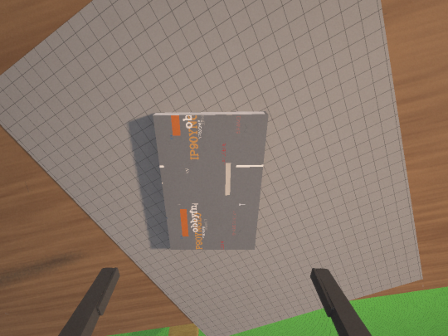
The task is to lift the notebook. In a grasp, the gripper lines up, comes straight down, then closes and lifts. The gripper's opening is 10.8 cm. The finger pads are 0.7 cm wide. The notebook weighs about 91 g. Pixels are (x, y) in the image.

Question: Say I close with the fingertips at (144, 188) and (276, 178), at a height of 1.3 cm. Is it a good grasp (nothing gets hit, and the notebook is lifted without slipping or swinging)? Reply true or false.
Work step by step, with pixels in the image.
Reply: Way in: clear.
Between the pads: nothing. They close 0.2 cm short of it.
Answer: false
